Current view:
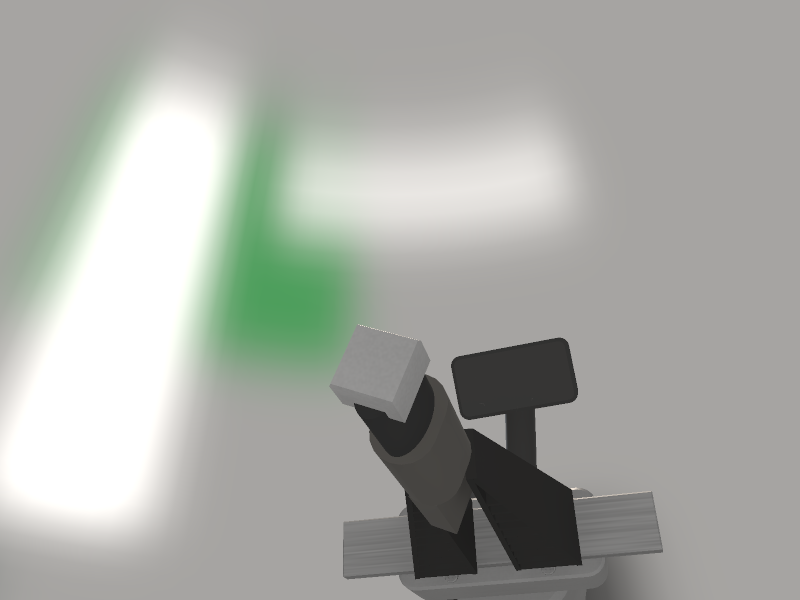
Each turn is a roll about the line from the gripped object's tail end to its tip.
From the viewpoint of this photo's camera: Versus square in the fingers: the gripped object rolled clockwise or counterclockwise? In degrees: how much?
24° clockwise
